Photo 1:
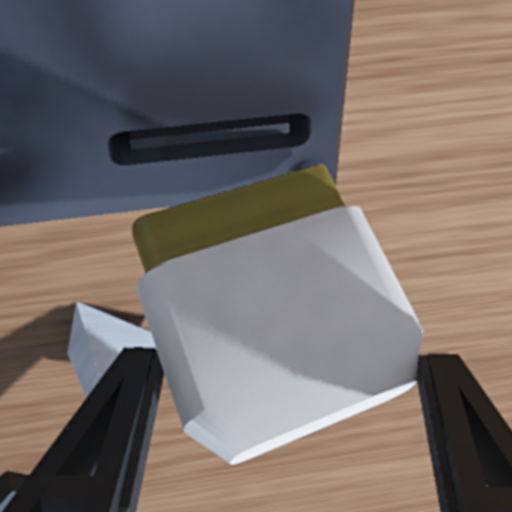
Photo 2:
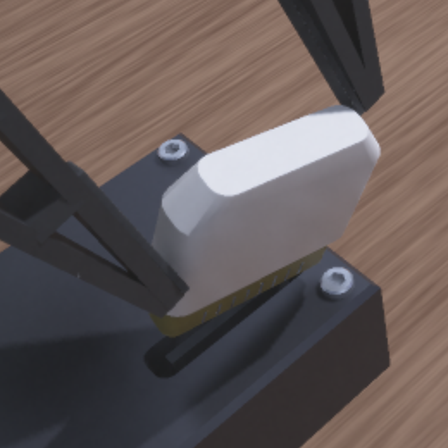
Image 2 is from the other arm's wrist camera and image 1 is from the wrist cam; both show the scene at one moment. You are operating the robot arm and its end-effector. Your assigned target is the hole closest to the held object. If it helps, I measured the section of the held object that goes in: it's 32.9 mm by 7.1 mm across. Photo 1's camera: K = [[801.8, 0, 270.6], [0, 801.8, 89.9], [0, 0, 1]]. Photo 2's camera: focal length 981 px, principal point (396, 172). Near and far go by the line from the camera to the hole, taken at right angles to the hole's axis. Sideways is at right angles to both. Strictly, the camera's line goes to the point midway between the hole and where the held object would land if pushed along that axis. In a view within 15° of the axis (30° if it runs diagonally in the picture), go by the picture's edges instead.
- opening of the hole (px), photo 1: (211, 139)
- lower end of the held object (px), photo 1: (231, 198)
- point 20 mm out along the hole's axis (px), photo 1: (228, 232)
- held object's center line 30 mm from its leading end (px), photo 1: (309, 380)
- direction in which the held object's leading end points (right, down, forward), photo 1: [-0.39, -0.78, 0.49]
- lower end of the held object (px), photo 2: (239, 283)
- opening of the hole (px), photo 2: (227, 310)
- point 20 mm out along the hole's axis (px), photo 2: (203, 239)
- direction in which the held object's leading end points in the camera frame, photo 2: [-0.31, 0.62, 0.72]
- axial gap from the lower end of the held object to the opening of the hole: 9.9 mm
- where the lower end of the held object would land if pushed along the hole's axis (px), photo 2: (249, 316)
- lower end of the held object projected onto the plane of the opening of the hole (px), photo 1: (223, 155)

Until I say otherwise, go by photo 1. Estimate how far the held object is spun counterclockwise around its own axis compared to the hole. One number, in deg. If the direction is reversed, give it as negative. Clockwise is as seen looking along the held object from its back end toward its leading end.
-4.5

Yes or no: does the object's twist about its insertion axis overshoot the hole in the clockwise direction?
Yes

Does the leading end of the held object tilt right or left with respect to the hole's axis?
left

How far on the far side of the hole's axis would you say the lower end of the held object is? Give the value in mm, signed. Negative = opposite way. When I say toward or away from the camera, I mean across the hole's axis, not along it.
4.2

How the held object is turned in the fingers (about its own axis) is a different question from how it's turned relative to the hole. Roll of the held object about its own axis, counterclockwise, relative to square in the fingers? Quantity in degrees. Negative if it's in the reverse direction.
-11.9

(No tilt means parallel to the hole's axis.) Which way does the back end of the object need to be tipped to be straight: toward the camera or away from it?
The back end needs to be tipped toward the camera.

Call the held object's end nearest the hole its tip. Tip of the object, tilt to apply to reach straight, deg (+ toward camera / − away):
-18.4°

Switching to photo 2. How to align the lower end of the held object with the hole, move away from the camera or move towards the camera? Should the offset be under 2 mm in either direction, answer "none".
away

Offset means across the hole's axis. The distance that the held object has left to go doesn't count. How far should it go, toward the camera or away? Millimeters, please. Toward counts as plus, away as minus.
-2.8 mm

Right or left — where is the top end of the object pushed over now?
It is pushed over to the right.

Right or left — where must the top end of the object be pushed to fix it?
It must be pushed to the left.

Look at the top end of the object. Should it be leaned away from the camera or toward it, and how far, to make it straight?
Away from the camera, 9.8 degrees
